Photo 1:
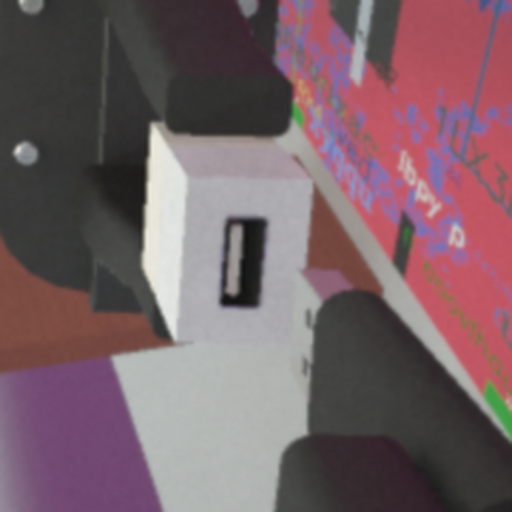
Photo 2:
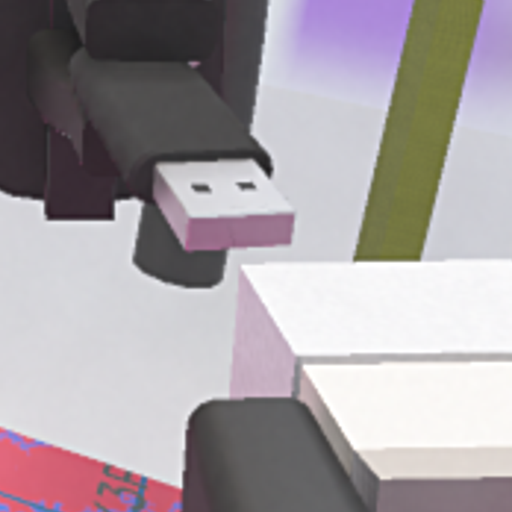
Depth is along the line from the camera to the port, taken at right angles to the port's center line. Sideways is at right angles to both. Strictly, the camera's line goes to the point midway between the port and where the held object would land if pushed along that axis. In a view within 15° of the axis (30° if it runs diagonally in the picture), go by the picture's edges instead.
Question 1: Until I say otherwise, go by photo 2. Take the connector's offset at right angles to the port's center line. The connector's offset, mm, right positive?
-3.7 mm
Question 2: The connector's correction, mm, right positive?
3.7 mm
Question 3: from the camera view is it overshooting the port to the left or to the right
to the left
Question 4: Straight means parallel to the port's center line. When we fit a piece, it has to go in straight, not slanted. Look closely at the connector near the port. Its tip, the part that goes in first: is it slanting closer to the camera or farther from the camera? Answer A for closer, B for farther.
B
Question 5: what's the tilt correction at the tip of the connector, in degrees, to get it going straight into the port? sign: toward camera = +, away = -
+4.9°
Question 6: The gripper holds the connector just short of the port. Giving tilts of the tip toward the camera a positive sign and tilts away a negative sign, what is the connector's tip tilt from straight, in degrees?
-4.9°
